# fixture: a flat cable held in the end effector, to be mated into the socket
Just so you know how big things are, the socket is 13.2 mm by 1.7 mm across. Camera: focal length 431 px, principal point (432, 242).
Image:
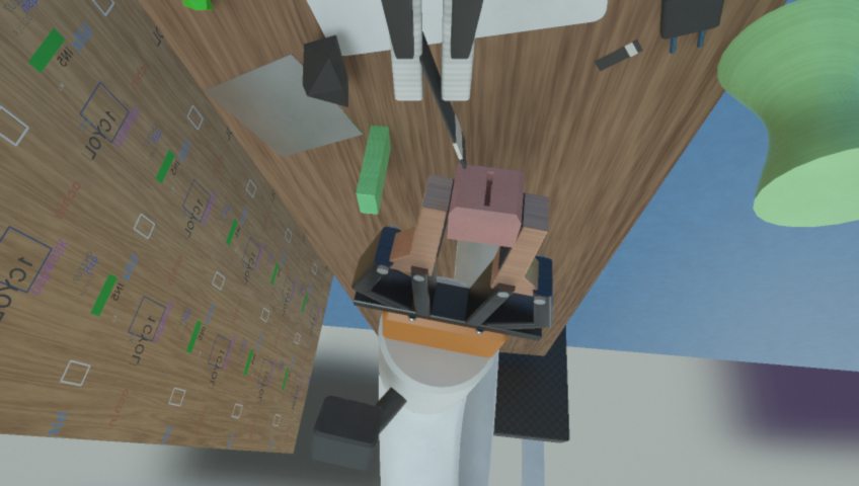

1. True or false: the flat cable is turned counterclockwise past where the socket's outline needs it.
True

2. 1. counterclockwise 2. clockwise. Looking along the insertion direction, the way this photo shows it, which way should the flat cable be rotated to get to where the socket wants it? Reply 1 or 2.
2

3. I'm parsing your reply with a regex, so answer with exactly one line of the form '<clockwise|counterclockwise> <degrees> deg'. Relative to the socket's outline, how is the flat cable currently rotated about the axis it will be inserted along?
counterclockwise 9 deg

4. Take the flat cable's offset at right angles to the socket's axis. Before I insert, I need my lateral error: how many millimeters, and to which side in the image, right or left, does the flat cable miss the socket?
8.8 mm, left

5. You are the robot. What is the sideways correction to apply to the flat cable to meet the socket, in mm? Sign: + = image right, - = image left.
+8.8 mm

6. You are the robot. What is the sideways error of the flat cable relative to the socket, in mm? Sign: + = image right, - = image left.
-8.8 mm

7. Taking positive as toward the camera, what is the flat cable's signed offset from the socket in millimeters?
-2.4 mm

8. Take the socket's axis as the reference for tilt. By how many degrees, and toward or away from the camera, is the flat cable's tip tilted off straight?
2 degrees, toward the camera.

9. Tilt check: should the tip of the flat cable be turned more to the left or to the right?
left

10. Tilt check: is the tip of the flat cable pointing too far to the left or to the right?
right
